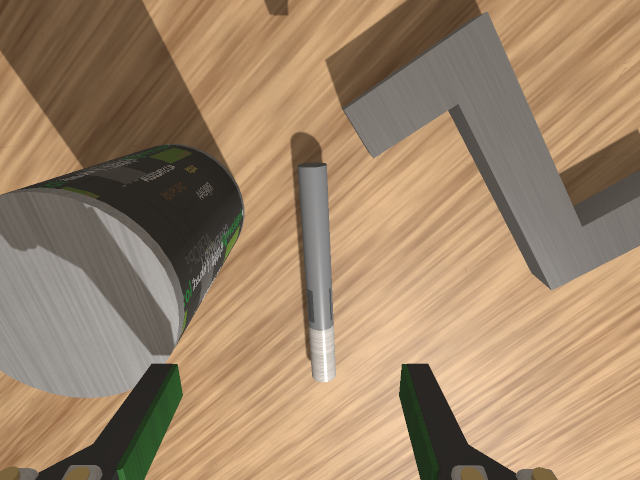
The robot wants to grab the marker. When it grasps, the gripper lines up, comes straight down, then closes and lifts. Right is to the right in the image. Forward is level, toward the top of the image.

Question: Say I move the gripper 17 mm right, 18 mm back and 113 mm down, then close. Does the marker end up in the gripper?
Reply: Yes.
